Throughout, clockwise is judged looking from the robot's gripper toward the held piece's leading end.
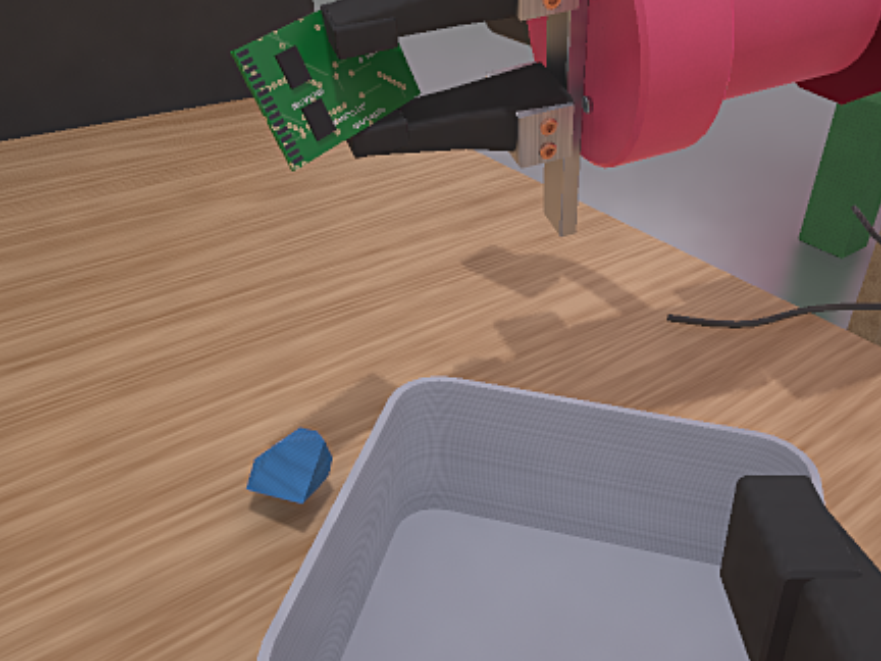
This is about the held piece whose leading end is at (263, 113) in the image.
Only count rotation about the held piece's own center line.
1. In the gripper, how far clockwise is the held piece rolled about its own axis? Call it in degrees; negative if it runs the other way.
29
